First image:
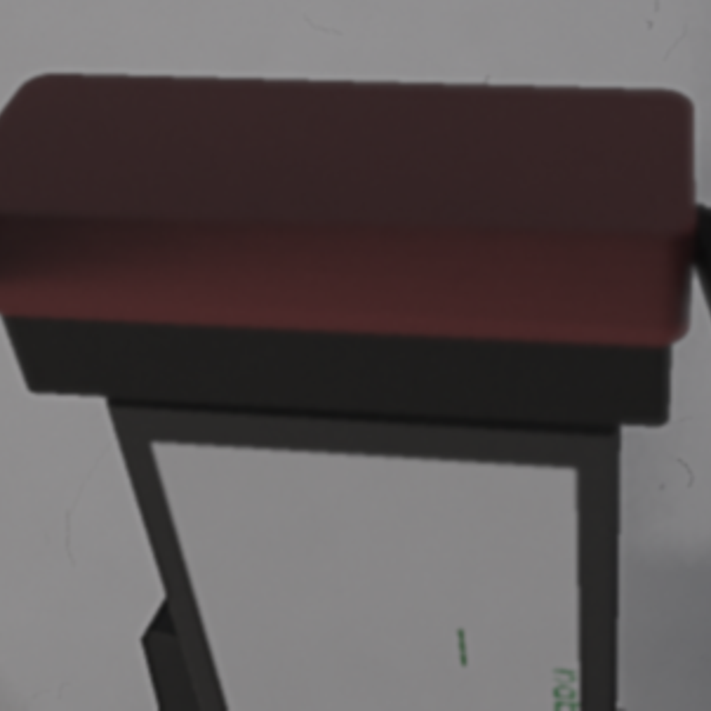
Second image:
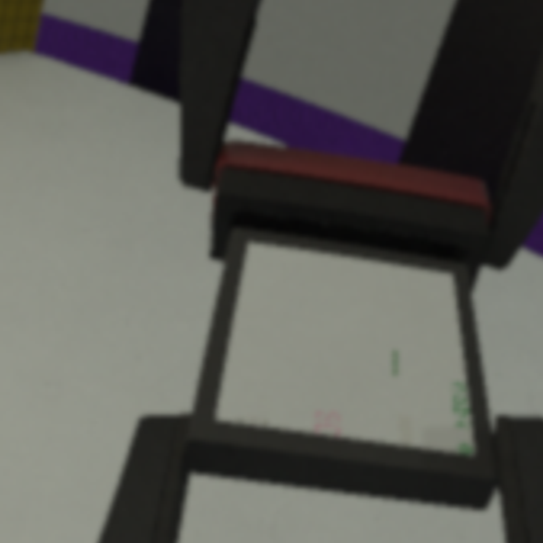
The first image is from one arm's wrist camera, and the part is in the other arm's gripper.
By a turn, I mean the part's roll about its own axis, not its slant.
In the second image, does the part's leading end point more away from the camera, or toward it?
Away
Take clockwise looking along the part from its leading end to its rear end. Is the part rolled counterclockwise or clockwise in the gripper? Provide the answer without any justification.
Counterclockwise
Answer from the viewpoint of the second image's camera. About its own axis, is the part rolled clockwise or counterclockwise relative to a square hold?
Clockwise
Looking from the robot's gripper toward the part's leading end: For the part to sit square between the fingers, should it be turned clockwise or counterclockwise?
Counterclockwise
